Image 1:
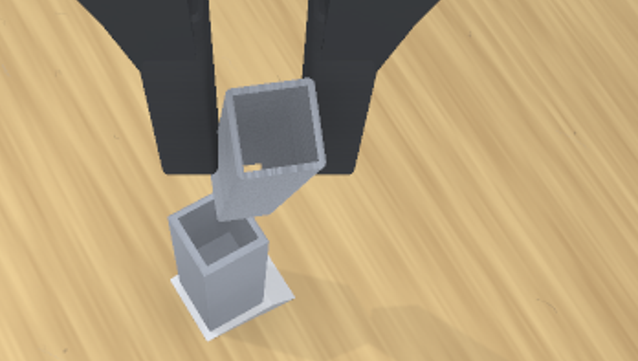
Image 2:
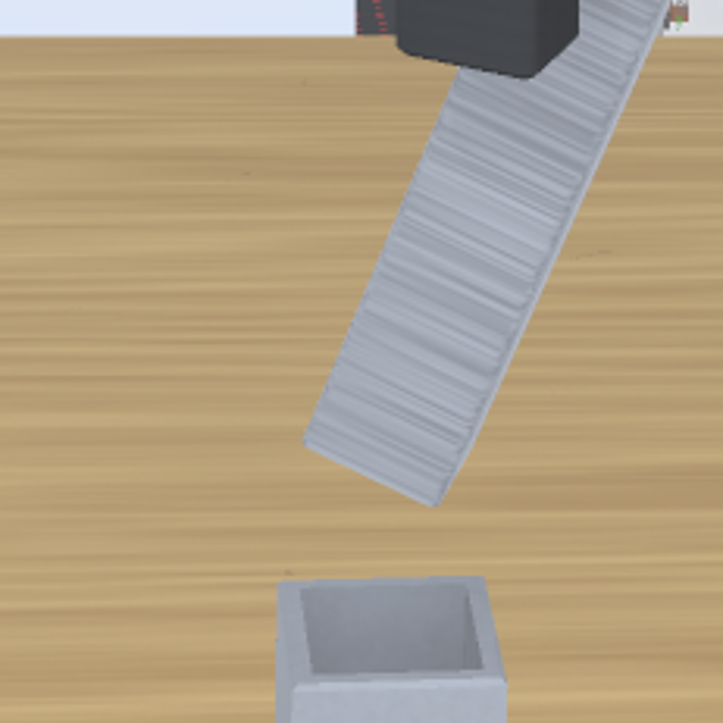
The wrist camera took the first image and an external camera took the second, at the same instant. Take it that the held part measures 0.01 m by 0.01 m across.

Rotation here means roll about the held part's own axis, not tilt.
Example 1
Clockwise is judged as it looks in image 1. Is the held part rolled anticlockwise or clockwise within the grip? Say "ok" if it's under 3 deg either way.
Anticlockwise
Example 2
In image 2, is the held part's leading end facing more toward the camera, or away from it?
Away
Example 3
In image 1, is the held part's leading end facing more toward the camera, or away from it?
Away
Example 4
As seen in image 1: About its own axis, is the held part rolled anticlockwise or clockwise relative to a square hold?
Anticlockwise
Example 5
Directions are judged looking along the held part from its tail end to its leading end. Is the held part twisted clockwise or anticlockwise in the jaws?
Anticlockwise
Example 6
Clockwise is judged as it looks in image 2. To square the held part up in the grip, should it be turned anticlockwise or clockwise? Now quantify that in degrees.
9 deg clockwise
